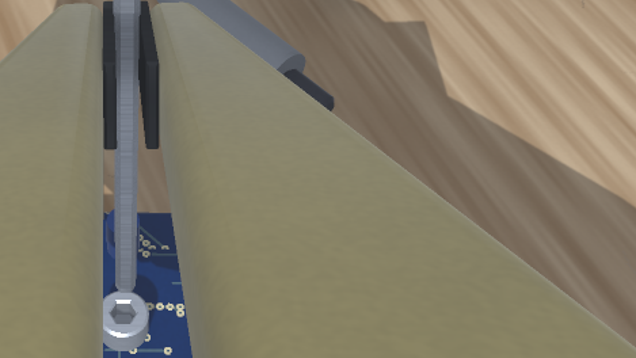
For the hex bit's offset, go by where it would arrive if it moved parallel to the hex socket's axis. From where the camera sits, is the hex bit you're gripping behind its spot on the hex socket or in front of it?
Behind
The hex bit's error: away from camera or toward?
Away from the camera.
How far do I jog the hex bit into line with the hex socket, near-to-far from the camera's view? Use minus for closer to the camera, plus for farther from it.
-3 mm
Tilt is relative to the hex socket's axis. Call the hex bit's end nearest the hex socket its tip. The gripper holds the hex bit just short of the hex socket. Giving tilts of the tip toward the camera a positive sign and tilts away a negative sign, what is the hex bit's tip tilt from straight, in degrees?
+5°
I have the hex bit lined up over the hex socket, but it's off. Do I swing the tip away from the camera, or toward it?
Away from the camera.
